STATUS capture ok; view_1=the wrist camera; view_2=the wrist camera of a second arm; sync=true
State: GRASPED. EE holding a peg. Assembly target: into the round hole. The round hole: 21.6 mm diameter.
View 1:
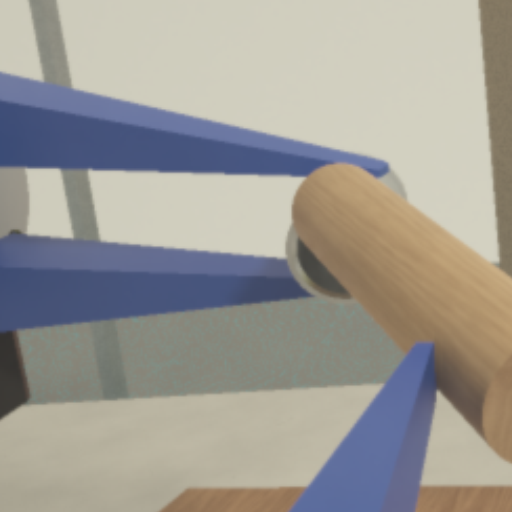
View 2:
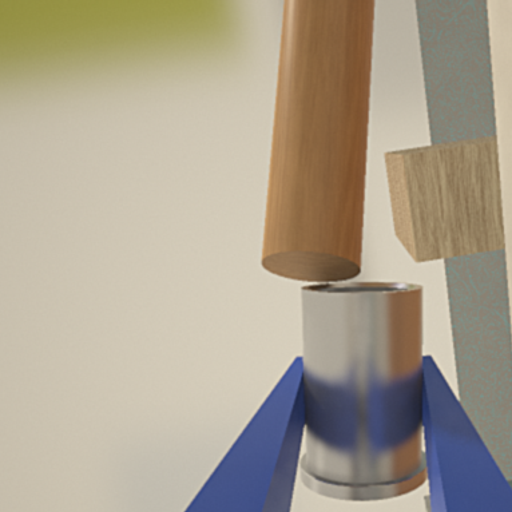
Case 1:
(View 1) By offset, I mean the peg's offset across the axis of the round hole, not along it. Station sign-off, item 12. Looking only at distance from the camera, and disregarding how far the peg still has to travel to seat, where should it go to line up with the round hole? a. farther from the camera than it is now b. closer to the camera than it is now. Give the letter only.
a

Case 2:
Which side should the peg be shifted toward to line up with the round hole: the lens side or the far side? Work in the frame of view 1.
the far side

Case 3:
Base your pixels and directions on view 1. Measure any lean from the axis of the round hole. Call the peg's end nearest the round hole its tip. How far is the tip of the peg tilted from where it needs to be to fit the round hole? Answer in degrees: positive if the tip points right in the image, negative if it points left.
-22°

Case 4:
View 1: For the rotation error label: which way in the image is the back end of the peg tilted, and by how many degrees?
Right, 22°

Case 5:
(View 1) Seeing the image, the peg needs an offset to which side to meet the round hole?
The right

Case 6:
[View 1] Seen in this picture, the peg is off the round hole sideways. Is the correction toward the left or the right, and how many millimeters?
Toward the right, 3 mm
